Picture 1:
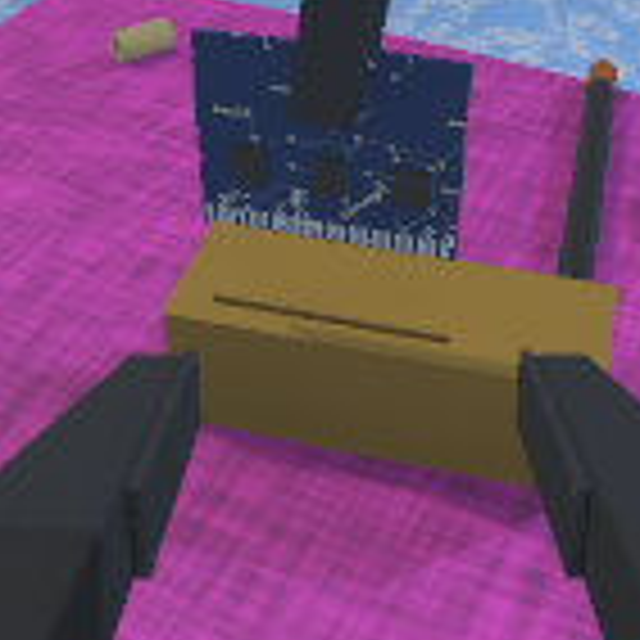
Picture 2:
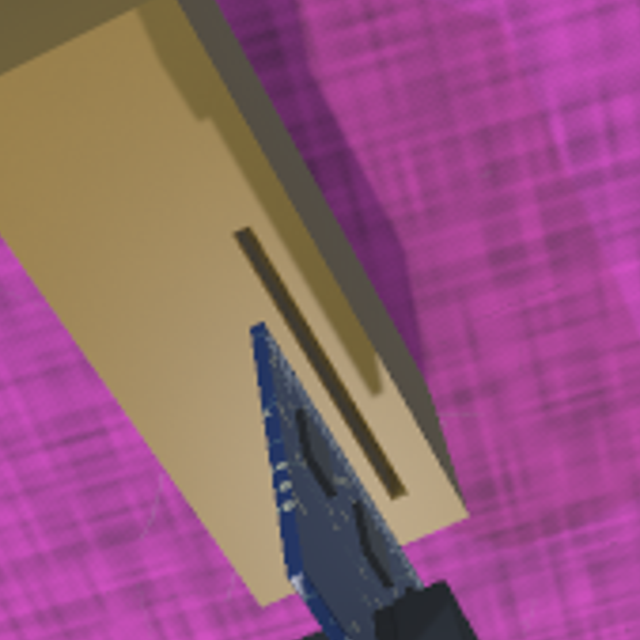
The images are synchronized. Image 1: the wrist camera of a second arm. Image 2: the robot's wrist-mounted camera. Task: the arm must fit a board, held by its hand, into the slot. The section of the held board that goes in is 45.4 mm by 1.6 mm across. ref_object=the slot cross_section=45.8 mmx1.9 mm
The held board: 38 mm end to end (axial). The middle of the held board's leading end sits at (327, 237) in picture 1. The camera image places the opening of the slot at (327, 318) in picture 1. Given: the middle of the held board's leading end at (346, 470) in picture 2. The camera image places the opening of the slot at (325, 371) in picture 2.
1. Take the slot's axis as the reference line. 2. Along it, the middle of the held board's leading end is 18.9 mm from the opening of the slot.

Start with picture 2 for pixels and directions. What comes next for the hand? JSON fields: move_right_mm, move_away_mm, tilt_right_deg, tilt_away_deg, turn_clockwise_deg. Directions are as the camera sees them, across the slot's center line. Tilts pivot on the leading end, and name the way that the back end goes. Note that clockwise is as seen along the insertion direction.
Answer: {"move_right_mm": 0.1, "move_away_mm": -0.1, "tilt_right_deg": 0, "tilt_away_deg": 0, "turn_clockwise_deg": 0}
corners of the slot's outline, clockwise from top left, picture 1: (214, 294), (449, 336), (447, 343), (210, 300)
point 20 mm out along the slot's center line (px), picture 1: (327, 233)
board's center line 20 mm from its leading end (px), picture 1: (327, 141)
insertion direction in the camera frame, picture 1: [-0.02, 0.75, 0.66]
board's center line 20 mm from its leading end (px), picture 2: (373, 595)
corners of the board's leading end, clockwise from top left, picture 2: (251, 328), (264, 322), (430, 594), (417, 599)
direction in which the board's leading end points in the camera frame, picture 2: [-0.11, -0.51, 0.85]
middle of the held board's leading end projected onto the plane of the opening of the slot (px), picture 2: (325, 372)
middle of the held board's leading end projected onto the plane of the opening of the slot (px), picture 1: (327, 318)

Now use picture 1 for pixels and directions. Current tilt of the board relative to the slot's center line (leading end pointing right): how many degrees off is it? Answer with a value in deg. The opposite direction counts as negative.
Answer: 0

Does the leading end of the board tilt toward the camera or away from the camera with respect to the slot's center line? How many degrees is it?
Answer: 0 degrees
